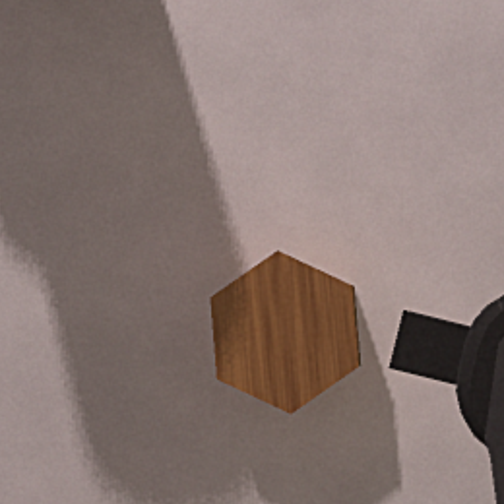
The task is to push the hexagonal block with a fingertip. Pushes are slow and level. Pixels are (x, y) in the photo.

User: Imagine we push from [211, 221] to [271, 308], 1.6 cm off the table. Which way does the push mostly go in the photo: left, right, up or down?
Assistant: down

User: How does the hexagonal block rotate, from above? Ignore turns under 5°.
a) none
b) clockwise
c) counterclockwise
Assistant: a
